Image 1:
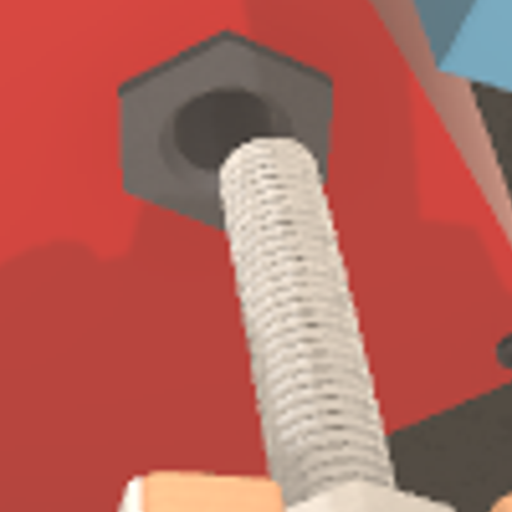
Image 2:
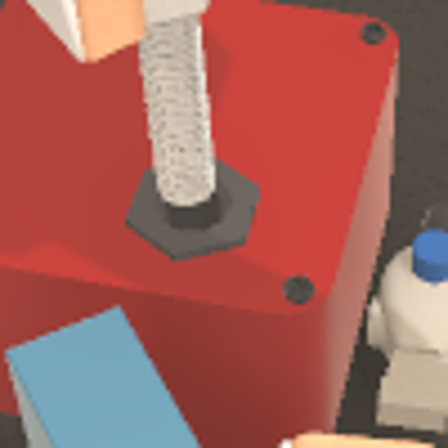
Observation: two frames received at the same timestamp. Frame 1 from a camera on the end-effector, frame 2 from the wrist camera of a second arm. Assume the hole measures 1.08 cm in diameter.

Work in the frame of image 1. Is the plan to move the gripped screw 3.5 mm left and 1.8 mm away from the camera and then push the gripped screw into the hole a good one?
Yes. It's already straight, so go ahead.
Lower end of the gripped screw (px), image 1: (267, 174)
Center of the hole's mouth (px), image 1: (226, 140)
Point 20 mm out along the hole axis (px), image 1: (247, 275)
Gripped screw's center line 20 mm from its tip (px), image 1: (300, 322)
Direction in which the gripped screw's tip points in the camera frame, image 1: [0.03, -0.67, 0.74]
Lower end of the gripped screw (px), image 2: (187, 185)
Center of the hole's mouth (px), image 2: (193, 203)
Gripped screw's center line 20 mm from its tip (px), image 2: (177, 102)
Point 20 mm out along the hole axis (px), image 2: (186, 121)
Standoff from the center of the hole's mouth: 8.5 mm
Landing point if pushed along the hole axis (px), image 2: (189, 219)
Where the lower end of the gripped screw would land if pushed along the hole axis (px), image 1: (258, 120)
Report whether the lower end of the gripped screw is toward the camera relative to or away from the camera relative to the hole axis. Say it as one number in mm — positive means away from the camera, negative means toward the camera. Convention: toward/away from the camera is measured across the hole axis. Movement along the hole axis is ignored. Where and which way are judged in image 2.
-3.8
